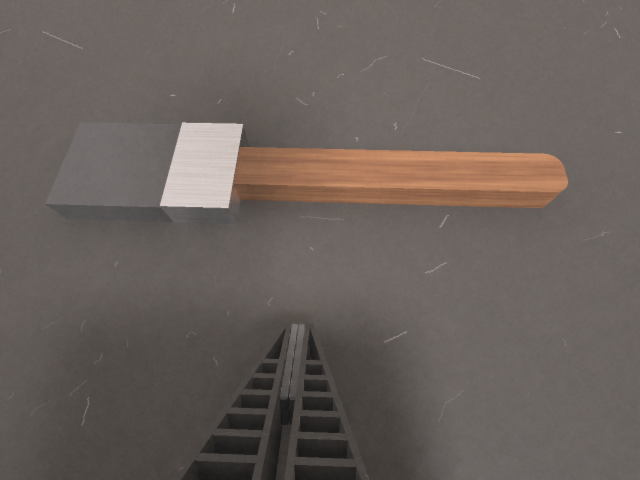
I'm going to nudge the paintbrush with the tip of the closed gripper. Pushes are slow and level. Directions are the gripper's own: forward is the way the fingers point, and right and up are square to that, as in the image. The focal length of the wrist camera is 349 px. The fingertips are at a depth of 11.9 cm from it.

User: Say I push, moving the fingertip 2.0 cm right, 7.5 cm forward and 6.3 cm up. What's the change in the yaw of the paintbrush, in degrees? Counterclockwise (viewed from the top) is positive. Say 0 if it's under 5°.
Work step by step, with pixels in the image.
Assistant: The push goes from [298, 335] to [354, 117].
In the image, it goes mostly up.
The center of mass is at [263, 174].
The push's line passes right of the center of mass.
Pushing up, right of the center of mass, turns it counterclockwise.
Answer: 28

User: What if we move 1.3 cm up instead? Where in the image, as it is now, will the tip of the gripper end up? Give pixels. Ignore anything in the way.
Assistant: [298, 304]
